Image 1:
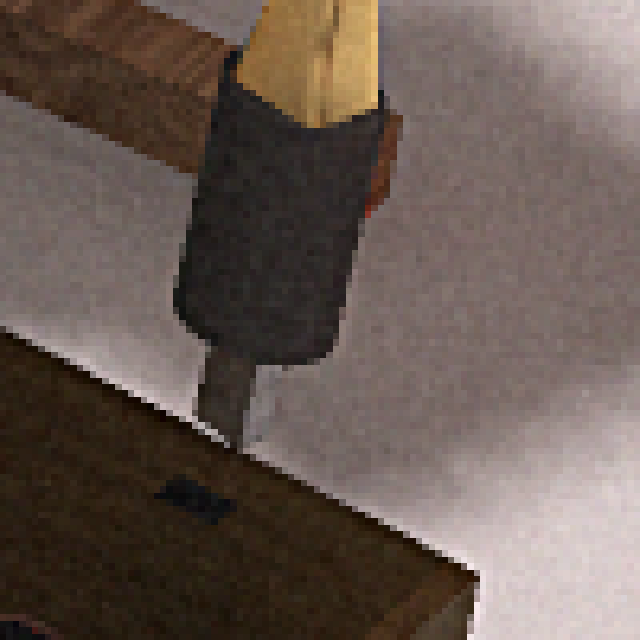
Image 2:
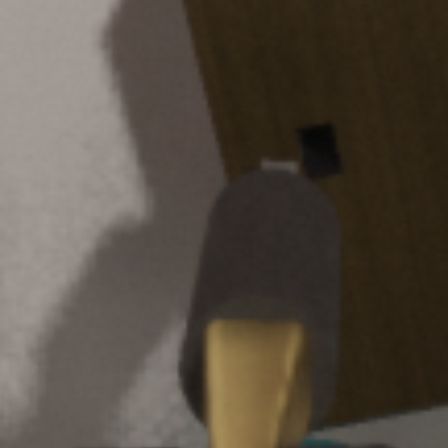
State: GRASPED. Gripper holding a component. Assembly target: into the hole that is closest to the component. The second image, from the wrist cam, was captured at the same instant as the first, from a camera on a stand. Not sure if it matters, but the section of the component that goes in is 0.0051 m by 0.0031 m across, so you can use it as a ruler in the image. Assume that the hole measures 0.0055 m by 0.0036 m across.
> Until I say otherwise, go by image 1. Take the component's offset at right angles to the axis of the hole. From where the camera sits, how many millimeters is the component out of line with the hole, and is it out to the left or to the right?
2 mm, to the right
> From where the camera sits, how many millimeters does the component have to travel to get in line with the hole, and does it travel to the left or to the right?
2 mm, to the left
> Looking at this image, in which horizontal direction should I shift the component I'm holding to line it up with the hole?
To the left.
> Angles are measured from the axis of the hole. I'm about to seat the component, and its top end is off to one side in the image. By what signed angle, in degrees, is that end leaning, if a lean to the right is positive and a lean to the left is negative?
2.3°
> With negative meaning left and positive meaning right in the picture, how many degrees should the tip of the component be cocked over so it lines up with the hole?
2.3°
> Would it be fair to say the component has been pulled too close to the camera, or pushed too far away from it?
pushed
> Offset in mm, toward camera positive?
-4 mm
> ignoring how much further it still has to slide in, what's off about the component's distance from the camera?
it's too far
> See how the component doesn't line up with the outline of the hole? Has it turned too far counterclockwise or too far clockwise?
clockwise
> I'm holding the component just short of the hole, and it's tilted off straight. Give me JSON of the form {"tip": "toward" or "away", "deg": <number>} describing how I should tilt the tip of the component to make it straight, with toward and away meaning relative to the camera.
{"tip": "away", "deg": 5.0}
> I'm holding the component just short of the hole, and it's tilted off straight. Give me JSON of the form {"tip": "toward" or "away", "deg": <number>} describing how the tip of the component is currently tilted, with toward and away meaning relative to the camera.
{"tip": "toward", "deg": 5.0}
